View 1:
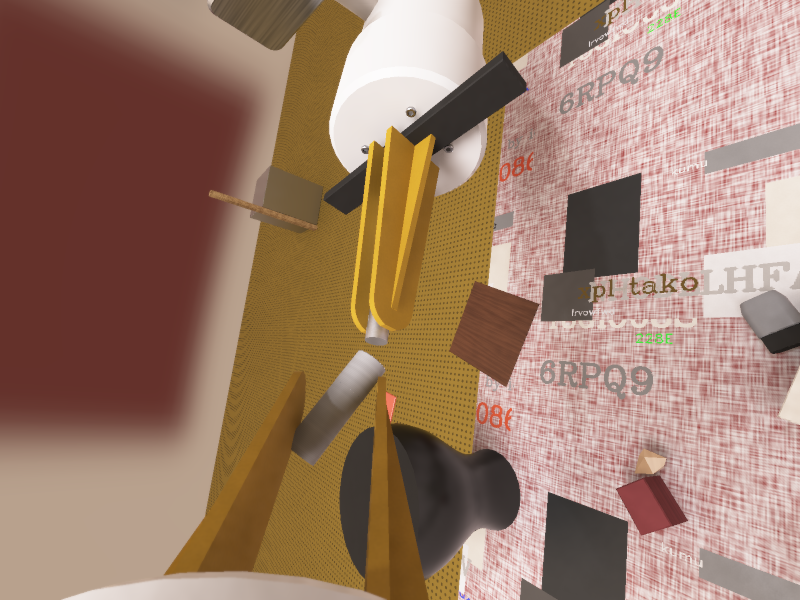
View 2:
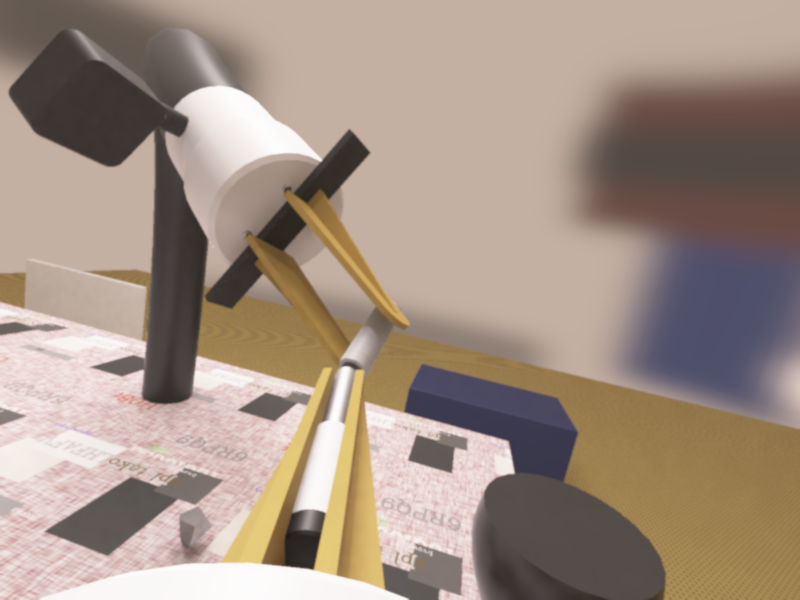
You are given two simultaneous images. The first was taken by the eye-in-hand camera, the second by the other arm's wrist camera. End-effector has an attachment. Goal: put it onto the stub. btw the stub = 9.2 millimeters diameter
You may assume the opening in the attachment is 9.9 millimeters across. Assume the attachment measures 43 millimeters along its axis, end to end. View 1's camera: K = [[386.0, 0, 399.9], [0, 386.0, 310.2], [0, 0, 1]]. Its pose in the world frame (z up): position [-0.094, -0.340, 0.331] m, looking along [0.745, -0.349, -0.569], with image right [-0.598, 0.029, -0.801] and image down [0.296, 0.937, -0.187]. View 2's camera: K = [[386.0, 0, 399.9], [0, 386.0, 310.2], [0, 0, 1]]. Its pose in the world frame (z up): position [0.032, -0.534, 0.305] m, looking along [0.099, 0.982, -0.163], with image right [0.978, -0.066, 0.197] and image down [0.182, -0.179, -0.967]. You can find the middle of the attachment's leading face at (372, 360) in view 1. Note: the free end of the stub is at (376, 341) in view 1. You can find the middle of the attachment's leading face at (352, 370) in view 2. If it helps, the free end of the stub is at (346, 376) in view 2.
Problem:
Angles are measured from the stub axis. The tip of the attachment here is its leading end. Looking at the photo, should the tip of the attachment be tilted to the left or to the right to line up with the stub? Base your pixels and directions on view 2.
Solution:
To the right.
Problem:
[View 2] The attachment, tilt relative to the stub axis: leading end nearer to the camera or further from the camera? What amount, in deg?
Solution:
further, 25°
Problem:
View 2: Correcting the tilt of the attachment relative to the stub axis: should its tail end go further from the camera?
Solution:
yes
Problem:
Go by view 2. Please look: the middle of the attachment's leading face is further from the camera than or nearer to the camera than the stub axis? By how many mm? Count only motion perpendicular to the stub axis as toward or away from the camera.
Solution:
further, 0.6 mm
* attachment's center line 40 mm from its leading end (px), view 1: (304, 446)
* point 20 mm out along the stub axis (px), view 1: (368, 390)
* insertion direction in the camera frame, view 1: [0.12, -0.90, 0.43]
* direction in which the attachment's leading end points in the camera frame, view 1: [0.58, -0.73, 0.36]
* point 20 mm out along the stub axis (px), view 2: (351, 355)
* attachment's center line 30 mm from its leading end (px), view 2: (379, 325)
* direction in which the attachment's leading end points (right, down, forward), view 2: [-0.34, 0.60, -0.72]
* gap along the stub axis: 7.6 mm
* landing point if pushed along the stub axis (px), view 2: (350, 379)
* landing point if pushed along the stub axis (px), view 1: (375, 342)
